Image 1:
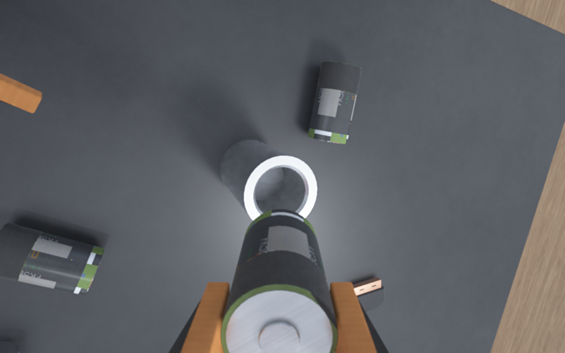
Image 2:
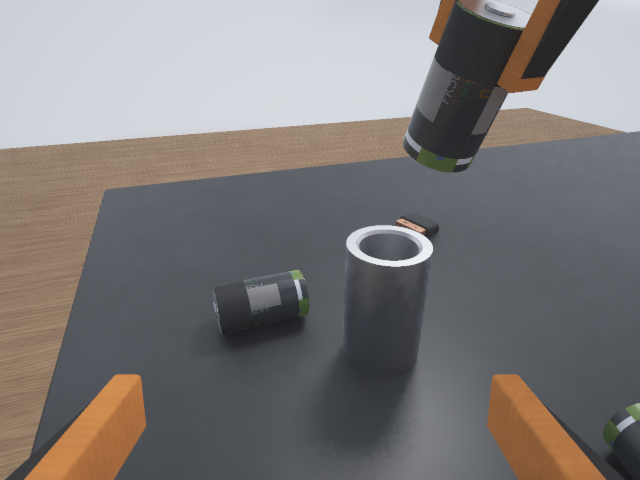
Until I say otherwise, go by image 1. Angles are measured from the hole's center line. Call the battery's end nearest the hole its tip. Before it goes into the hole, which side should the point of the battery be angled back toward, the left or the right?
It should be angled back toward the left.
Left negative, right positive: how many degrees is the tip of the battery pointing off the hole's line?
20°
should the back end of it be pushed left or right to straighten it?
right
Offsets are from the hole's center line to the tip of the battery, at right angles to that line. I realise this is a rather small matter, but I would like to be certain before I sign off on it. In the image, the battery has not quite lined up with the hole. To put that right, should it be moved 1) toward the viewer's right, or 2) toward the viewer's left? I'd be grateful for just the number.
1
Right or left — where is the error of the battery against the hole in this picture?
Left
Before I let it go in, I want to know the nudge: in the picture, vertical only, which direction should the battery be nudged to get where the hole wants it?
Up
